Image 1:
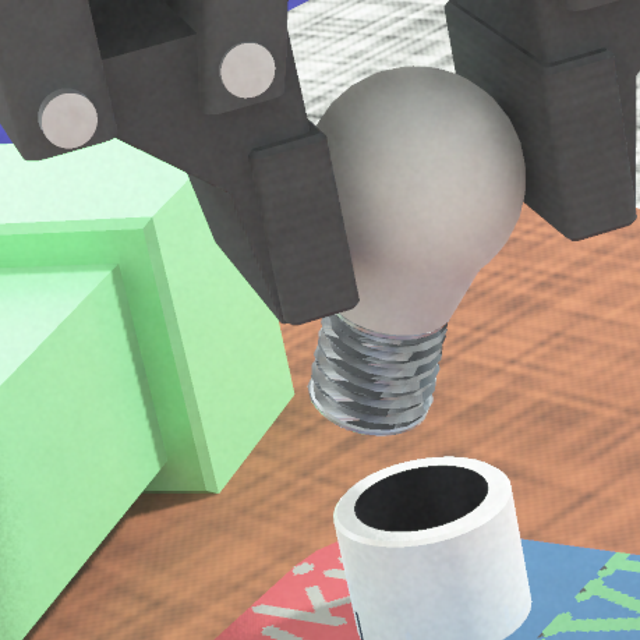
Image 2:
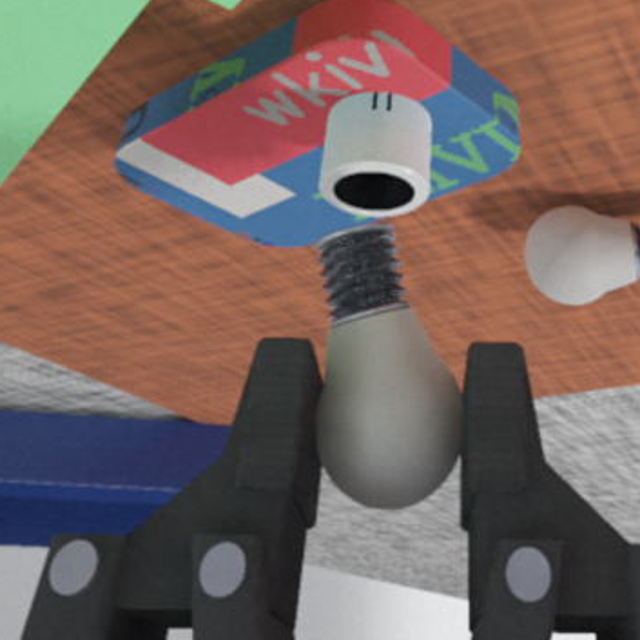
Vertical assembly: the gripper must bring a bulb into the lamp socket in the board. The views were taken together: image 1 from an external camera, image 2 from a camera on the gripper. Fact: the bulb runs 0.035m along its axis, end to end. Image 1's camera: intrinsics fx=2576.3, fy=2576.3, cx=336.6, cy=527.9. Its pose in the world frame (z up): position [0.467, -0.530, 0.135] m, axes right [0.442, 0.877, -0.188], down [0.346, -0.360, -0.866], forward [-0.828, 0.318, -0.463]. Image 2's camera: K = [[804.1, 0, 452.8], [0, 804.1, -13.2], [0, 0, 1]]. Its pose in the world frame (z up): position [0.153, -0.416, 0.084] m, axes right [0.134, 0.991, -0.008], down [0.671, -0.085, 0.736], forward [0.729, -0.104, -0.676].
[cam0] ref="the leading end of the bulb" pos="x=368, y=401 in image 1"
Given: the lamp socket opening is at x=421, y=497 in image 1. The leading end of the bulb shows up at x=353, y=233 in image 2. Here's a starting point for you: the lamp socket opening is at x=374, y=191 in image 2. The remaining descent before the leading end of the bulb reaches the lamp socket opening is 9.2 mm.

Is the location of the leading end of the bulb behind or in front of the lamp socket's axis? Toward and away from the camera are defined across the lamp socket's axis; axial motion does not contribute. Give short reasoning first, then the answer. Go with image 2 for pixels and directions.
Image 2: leading end at x=353, y=233, lamp socket at x=374, y=191
Image 1: leading end at x=368, y=401, lamp socket at x=421, y=497
Let g be the gap along the axis, d the offset away from image 2's camera, and s the offset to the right in image 2
s ≈ -2.5 mm
In image 2 it looks 6.0 mm out along the axis: 0.88 g + 0.47 d + 0.01 s = 6.0
In image 1 it looks 10.0 mm out along the axis: 0.89 g - 0.45 d + 0.07 s = 10.0
Solving: g = 9.2 mm, d = -4.4 mm
=> in front
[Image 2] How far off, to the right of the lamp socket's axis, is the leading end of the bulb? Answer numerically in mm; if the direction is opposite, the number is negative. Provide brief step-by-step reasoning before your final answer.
Leading end at x=353, y=233, lamp socket at x=374, y=191
Gap along the axis ≈ 9.2 mm
Pushed straight in, it lands at x=359, y=176
Its miss has a component of 16.1 px to the left
Scale that way ≈ 6.47 px/mm
Offset = 16.1 / 6.47 = 2.5 mm
=> -2.5
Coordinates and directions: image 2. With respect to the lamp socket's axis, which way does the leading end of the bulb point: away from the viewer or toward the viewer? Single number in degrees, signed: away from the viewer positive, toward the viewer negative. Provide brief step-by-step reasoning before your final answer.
If it were straight, the bulb would be seen about 65° from end-on
It's seen about 80° from end-on
Its back end leans 80 - 65 = 15° away from the viewer, so its leading end points toward the viewer
=> -15
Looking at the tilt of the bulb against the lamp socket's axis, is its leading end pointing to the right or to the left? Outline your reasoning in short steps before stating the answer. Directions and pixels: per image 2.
Leading end at x=353, y=233
30 mm back along its center line: x=399, y=464
If it were straight, that would be at x=330, y=468
The difference has a component of 69.8 px to the right
At about 8.02 px/mm, that's 69.8 / 8.02 = 8.7 mm
Its back end leans asin(8.7 / 30) = 17° that way, so its leading end points to the left
=> left
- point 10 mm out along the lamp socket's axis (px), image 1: x=402, y=404
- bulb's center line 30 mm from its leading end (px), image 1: x=424, y=129
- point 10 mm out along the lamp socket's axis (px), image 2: x=369, y=252
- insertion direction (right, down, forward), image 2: [0.01, -0.74, 0.68]
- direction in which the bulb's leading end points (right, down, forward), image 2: [-0.25, -0.87, 0.42]
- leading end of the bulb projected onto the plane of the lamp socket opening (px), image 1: x=385, y=485
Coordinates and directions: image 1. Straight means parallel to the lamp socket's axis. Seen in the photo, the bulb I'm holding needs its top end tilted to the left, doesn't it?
Yes
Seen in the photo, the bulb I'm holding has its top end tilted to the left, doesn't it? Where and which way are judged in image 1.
No
